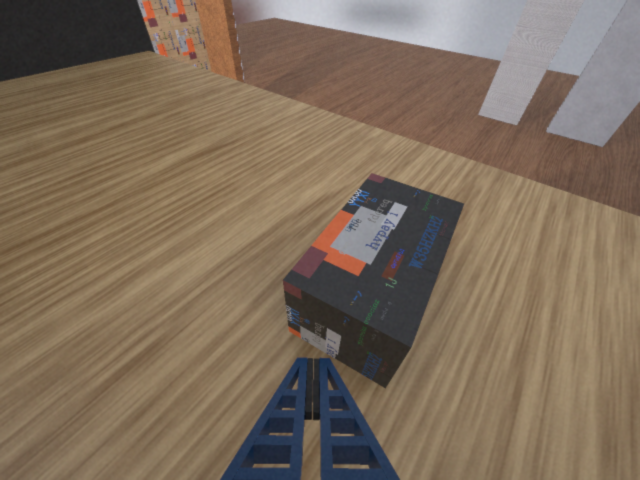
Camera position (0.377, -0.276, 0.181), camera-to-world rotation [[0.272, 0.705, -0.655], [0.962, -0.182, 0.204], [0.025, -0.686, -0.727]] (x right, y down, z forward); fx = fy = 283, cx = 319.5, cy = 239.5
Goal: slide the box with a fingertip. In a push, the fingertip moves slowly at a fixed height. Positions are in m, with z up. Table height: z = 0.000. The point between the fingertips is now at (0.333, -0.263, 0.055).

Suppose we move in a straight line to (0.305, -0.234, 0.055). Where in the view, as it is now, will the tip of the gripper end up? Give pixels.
(353, 294)

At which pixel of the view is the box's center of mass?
(377, 266)

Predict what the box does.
It slides along with almost no turn.
